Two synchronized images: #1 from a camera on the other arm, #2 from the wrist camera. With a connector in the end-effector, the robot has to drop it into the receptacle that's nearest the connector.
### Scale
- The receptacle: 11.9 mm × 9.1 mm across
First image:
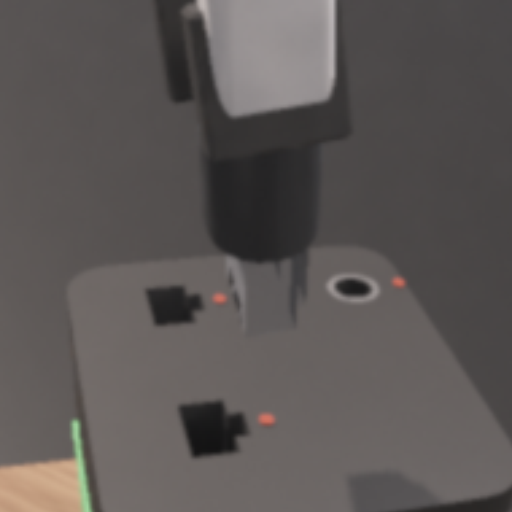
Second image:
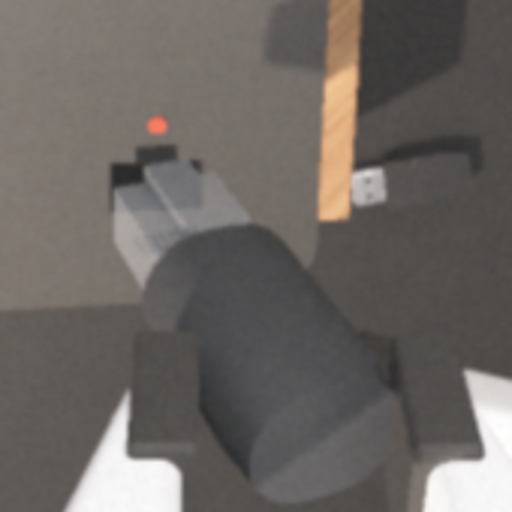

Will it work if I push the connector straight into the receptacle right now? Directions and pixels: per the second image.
No. Swing the connector's tail end 14° left and 9° to the near side, pivoting on its tip. Shift the connector 7.0 mm to the far side. Then slide it straight in.
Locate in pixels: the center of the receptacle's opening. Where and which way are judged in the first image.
[208, 428]
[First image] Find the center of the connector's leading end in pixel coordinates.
[260, 300]
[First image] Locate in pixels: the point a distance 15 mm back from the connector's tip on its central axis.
[260, 218]
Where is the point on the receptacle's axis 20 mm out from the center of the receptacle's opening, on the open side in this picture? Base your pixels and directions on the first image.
[210, 308]
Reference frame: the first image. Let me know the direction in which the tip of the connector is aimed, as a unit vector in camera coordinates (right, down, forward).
[0.01, 0.61, 0.79]
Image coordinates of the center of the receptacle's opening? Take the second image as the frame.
[156, 186]
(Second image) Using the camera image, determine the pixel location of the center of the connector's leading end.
[163, 204]
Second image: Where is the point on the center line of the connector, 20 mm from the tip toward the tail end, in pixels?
[234, 308]
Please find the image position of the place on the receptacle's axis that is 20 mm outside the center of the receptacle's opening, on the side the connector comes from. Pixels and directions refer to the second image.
[170, 261]
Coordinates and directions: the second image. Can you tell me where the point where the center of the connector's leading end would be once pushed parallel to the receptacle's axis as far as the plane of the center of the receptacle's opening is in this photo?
[150, 136]
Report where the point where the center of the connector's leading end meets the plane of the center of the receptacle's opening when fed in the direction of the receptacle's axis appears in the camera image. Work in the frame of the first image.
[254, 418]
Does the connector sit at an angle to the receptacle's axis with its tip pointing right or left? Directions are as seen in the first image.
Right
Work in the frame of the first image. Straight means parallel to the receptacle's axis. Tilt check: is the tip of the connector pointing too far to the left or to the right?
right
